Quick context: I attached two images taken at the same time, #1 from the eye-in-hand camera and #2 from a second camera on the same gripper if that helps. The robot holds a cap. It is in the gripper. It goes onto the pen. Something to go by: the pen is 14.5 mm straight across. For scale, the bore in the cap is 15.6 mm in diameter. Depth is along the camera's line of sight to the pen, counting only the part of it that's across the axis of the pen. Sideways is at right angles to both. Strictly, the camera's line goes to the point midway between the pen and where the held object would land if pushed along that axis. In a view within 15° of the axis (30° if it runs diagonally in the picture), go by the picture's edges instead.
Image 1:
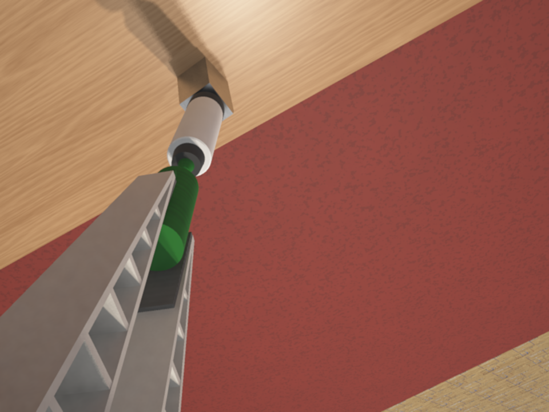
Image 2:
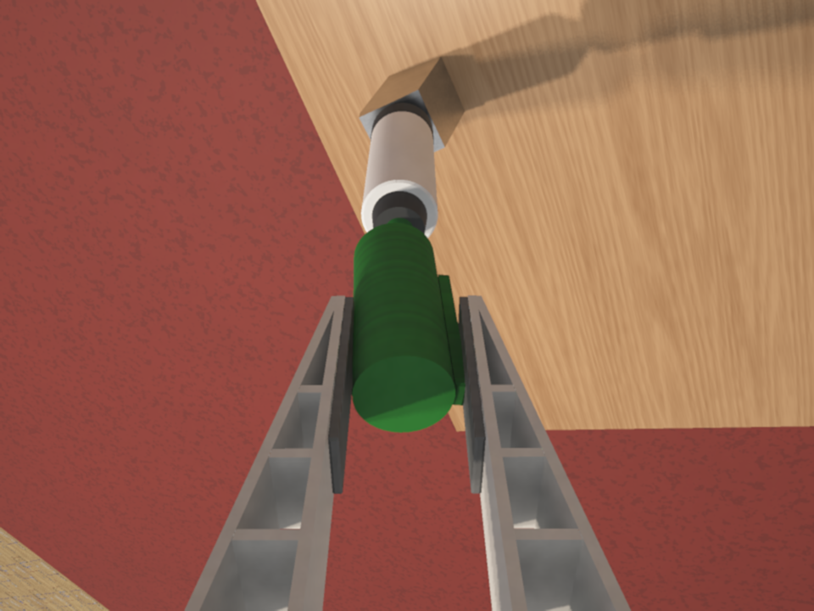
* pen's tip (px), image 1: (184, 171)
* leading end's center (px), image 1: (176, 186)
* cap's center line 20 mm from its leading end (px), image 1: (168, 209)
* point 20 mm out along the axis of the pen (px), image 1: (175, 194)
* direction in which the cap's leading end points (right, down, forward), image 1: [-0.03, -0.46, 0.89]
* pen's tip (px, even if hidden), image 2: (398, 240)
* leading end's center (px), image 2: (394, 257)
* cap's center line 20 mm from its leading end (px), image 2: (397, 308)
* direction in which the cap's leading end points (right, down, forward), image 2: [-0.05, -0.59, 0.81]
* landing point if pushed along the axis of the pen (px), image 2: (395, 234)
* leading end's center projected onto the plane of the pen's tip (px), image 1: (180, 173)
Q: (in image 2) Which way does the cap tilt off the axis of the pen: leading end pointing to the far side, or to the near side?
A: near side
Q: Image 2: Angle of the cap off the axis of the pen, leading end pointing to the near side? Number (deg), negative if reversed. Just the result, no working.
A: 3
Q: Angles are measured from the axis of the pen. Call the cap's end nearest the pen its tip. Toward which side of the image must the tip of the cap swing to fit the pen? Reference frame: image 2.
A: Right
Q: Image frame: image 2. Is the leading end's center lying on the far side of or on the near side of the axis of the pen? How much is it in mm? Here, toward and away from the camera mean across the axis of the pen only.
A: 1.7 mm to the near side
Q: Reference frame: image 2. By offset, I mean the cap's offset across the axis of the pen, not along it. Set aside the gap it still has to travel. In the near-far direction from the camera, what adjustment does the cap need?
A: Move it farther from the camera.
